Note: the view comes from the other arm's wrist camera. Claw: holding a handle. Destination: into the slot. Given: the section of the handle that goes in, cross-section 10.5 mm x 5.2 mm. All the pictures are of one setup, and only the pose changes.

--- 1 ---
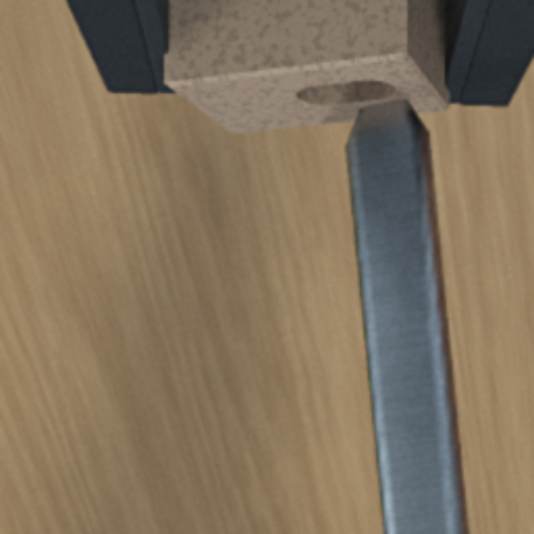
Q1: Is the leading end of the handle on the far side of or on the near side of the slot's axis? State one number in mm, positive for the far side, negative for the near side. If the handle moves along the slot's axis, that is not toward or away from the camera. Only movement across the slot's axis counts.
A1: -1.9
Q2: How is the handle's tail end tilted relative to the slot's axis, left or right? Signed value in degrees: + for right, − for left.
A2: 6
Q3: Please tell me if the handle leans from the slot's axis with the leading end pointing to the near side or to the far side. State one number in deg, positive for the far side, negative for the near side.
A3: 1
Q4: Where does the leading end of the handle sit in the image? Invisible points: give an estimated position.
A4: [383, 107]
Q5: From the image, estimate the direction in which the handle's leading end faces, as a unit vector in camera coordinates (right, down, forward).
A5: [-0.10, -0.99, -0.02]

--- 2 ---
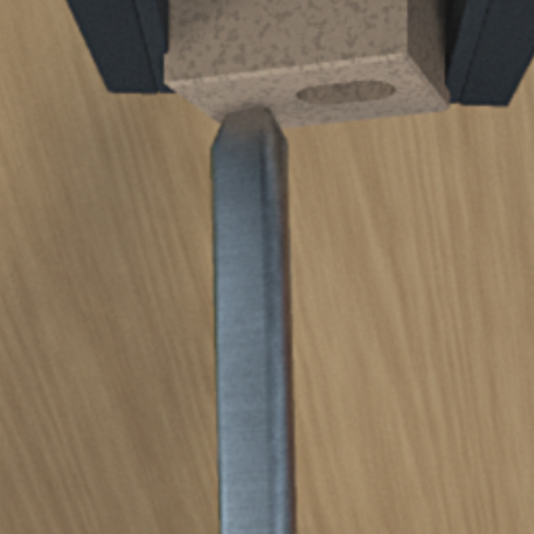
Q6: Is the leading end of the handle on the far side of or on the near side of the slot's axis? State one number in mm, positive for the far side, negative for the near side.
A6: 4.4
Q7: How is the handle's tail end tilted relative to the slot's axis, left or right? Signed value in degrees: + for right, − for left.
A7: 1
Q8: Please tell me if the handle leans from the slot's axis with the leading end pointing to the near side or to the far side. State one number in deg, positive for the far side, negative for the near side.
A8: 3
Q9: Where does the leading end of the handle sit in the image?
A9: [248, 114]
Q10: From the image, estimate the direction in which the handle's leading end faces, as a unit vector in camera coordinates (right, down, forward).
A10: [-0.02, -1.00, 0.00]

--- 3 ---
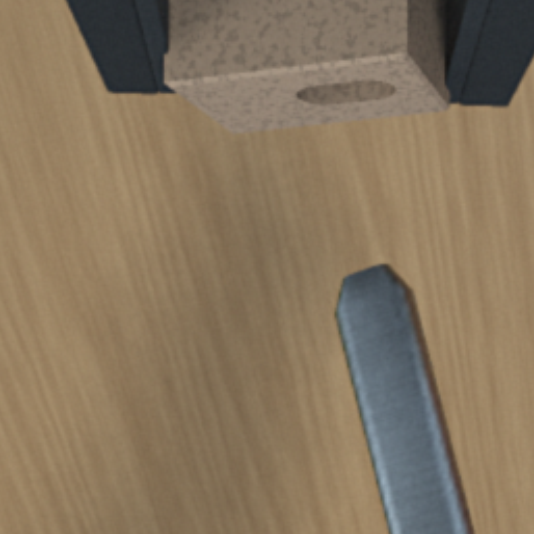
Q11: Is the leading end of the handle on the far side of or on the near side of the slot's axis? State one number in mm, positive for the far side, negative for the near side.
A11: 3.3
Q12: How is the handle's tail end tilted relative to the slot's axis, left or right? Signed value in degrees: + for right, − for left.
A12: 14
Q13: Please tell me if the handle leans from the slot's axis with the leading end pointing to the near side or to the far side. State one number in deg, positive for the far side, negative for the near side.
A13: 5
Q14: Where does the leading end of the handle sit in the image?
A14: [366, 272]
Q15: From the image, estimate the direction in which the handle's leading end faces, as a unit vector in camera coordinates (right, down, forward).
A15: [-0.24, -0.97, 0.05]

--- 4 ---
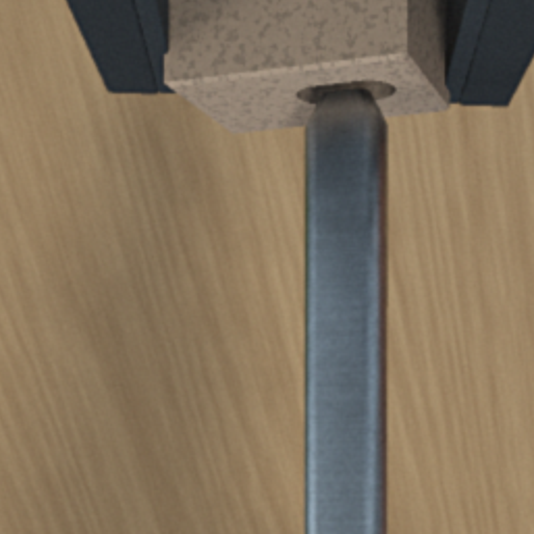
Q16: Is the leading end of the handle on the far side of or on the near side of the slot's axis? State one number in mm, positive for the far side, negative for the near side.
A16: 0.0
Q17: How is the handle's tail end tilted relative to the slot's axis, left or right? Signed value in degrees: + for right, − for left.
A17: 0
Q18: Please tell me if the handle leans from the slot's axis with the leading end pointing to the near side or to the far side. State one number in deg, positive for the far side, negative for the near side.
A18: 0
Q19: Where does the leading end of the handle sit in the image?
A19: [346, 94]
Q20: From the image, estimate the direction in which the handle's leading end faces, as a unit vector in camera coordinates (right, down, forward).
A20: [0.00, -1.00, -0.05]

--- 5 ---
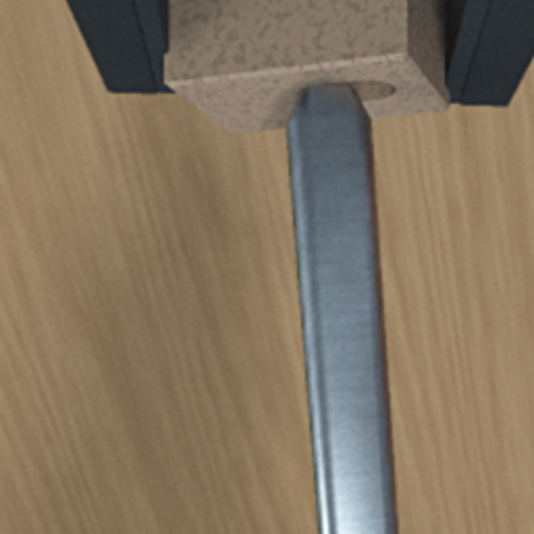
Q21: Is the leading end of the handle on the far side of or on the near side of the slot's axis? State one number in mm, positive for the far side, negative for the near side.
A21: -3.9
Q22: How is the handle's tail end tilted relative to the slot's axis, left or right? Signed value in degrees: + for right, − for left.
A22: 4
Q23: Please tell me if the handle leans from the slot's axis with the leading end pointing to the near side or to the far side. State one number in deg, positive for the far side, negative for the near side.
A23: -11
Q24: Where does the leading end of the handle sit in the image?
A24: [325, 87]
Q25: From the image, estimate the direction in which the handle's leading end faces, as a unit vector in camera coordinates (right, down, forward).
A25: [-0.08, -0.97, -0.23]

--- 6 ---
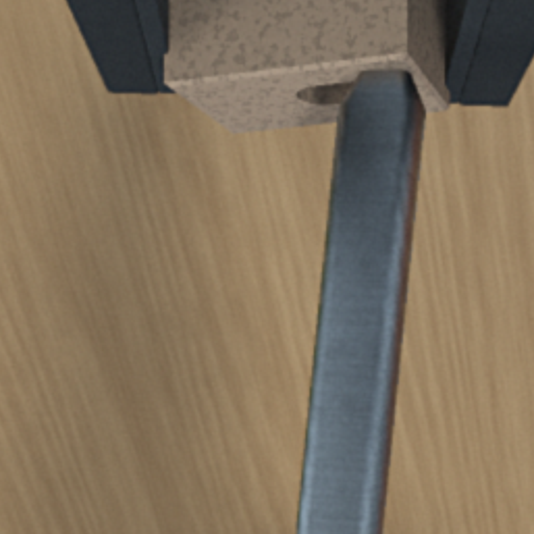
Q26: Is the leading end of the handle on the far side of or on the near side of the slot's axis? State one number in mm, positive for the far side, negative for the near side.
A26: -7.4
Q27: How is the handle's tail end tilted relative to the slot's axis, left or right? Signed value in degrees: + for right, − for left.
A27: -6
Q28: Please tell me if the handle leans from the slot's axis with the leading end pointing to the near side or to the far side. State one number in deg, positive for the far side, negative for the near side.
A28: 1
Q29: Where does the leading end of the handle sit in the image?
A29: [385, 74]
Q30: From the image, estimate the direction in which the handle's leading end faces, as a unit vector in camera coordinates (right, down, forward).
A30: [0.10, -0.99, -0.03]

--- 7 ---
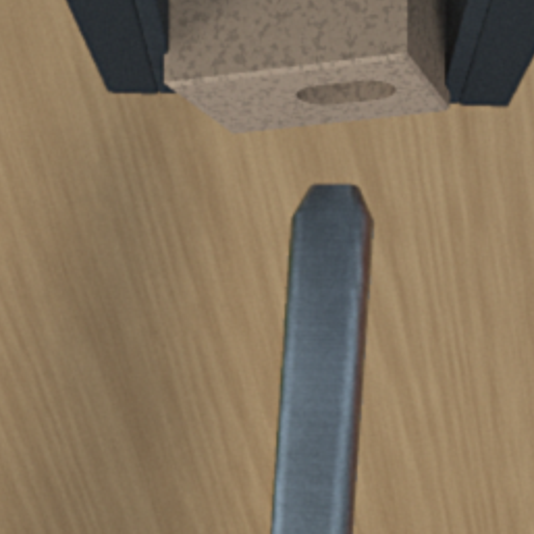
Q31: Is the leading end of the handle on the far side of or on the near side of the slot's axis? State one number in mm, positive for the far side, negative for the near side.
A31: 0.5
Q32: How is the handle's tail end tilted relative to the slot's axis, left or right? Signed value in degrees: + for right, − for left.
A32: -4
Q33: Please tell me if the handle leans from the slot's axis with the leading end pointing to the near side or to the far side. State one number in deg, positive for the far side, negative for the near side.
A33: 0
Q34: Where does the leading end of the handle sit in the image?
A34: [334, 187]
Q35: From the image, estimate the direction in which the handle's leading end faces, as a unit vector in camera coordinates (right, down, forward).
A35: [0.07, -1.00, -0.06]

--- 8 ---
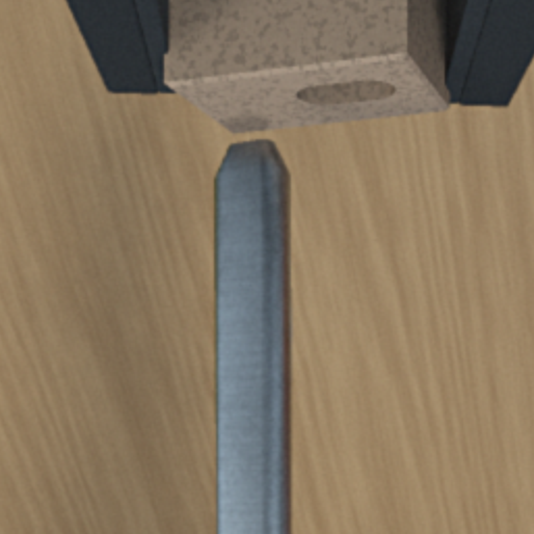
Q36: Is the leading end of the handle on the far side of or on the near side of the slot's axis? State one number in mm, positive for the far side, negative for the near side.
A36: 4.7
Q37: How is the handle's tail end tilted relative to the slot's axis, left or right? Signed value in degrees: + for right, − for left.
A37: 0
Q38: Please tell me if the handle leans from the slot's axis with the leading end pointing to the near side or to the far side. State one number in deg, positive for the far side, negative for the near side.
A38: -1
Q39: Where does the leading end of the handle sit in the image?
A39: [251, 144]
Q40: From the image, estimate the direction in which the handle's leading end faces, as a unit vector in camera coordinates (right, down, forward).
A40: [0.00, -1.00, -0.06]
